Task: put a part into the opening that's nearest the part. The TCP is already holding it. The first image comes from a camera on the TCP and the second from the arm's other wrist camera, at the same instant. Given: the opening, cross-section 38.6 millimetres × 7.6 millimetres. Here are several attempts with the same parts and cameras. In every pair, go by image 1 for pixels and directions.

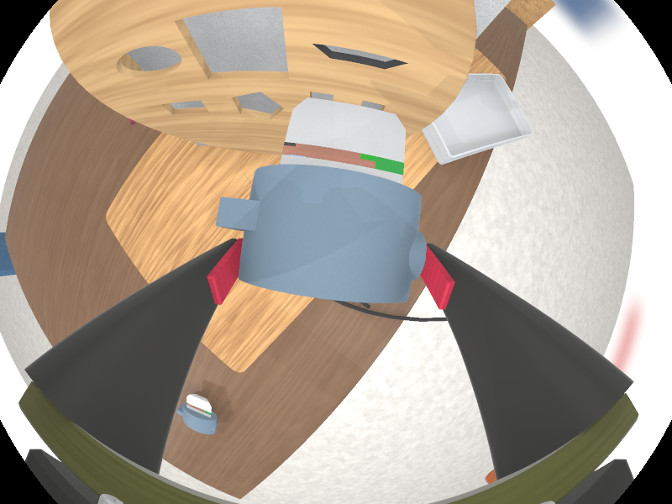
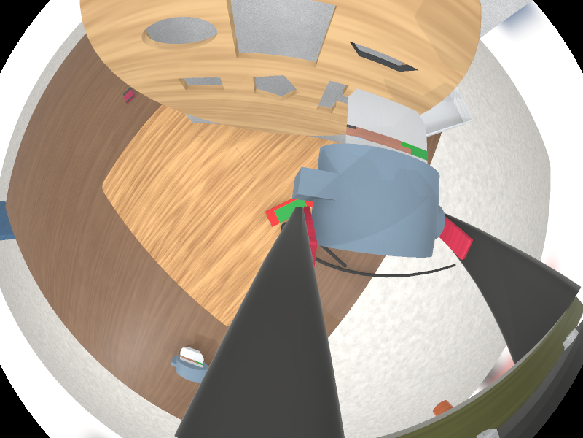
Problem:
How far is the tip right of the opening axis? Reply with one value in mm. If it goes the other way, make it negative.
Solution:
0
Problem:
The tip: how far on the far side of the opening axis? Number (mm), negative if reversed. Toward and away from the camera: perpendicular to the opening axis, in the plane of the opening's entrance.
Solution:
0
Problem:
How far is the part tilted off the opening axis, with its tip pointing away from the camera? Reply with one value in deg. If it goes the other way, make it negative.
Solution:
0
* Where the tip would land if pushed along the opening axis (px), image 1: (359, 57)
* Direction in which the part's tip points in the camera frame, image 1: [0.14, -0.99, -0.01]

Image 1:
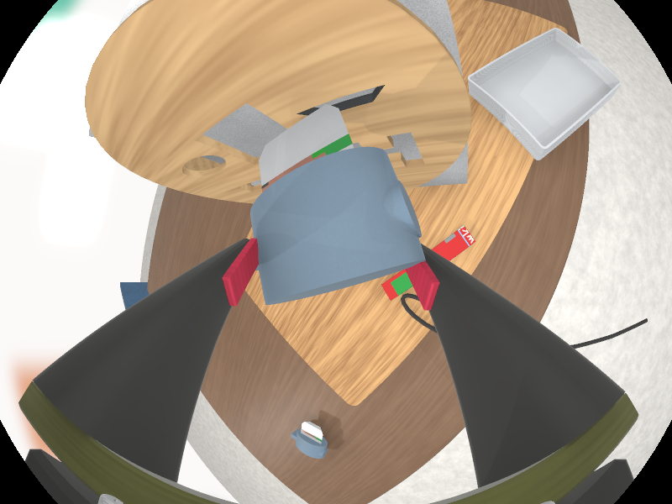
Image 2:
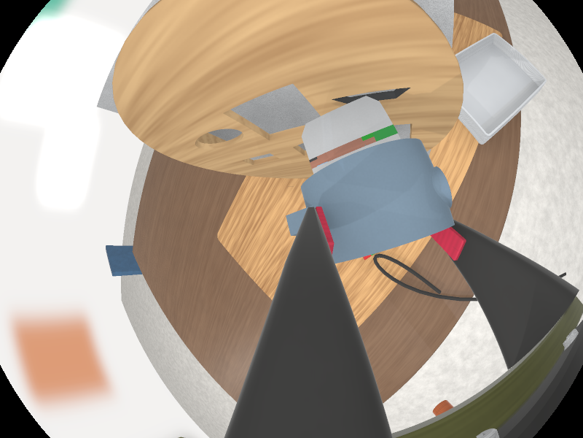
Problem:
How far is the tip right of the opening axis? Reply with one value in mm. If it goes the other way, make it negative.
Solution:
-16
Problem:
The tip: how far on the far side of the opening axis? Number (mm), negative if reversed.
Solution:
6
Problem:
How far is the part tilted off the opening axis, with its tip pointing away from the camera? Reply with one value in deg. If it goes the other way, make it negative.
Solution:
11
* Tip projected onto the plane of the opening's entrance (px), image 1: (300, 110)
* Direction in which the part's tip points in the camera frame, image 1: [-0.24, -0.95, 0.21]

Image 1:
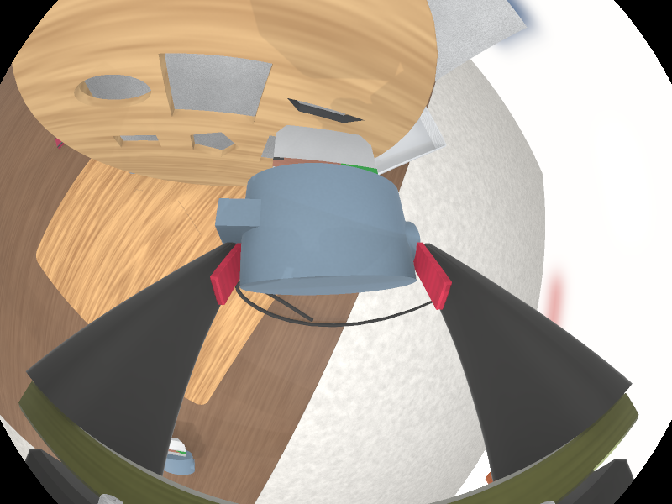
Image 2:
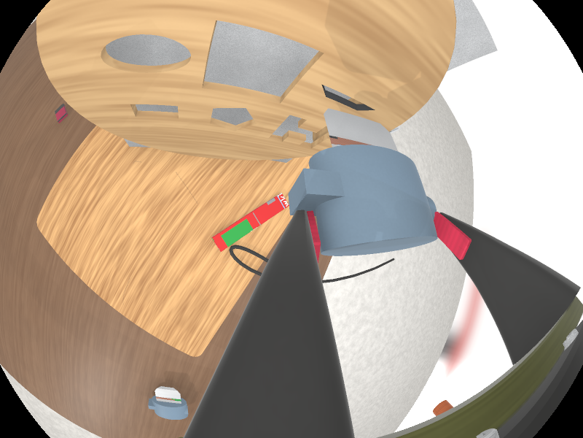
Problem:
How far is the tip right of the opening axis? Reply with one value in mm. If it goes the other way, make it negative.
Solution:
0
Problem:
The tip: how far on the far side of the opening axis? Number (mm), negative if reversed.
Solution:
-7
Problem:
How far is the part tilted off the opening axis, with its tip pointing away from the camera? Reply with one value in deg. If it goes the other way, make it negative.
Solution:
16
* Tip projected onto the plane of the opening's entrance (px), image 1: (324, 104)
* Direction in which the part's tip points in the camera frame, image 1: [-0.08, -0.94, 0.32]

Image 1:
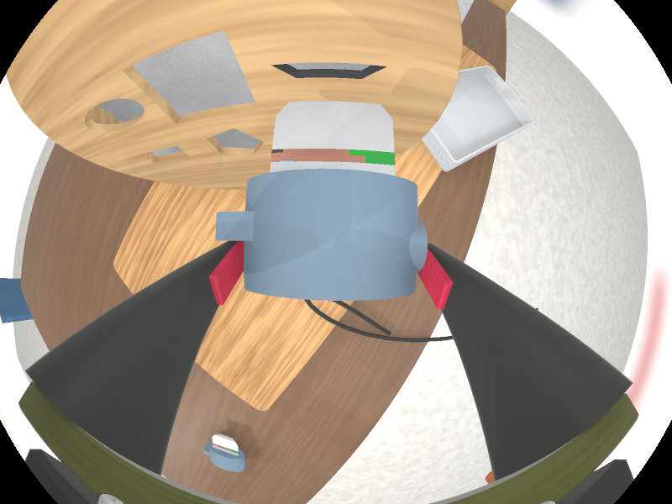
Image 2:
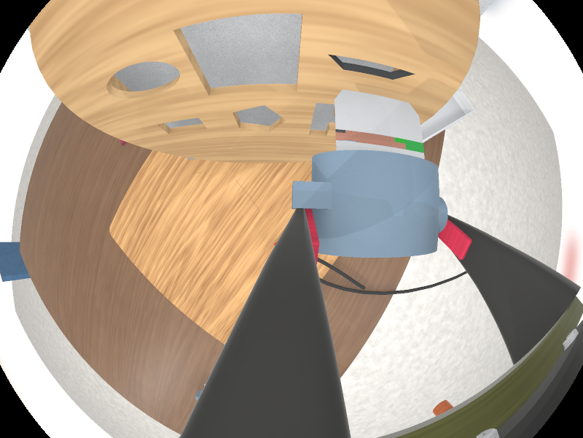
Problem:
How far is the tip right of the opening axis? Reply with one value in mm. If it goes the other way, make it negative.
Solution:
3
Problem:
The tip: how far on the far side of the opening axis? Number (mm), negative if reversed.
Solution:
8
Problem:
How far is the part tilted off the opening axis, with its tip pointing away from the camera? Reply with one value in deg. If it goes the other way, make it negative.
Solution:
-5
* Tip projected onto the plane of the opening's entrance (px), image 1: (335, 84)
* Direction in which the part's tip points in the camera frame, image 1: [0.02, -1.00, -0.03]
